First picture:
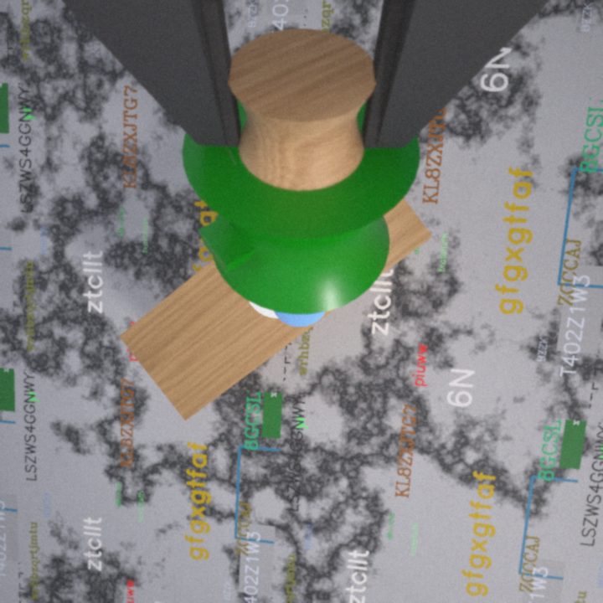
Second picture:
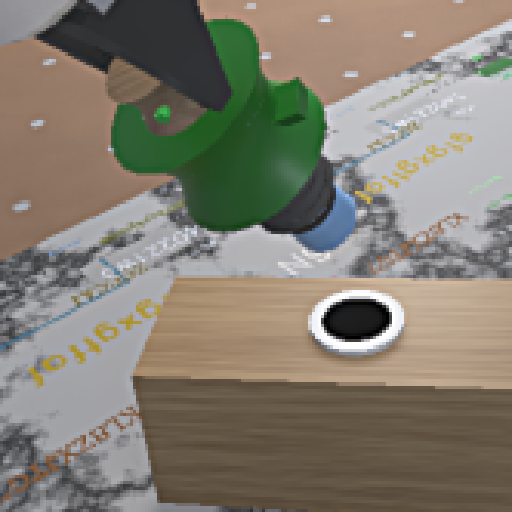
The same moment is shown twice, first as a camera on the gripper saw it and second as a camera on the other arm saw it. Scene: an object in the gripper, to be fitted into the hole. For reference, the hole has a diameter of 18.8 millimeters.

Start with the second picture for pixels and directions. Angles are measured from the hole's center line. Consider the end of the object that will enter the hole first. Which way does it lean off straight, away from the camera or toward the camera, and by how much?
Away from the camera, 20.6°
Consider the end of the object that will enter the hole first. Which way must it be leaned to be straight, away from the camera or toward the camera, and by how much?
Toward the camera, 20.6°
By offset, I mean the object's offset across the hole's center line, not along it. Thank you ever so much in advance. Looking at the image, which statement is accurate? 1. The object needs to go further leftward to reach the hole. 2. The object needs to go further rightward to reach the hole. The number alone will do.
2
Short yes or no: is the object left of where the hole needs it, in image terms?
Yes
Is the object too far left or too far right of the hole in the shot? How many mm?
Left, 5 mm
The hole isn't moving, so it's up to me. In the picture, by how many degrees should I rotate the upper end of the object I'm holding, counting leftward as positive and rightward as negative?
-28.5°
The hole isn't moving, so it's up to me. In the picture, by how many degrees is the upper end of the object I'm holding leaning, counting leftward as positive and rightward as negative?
28.5°
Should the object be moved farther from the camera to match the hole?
No
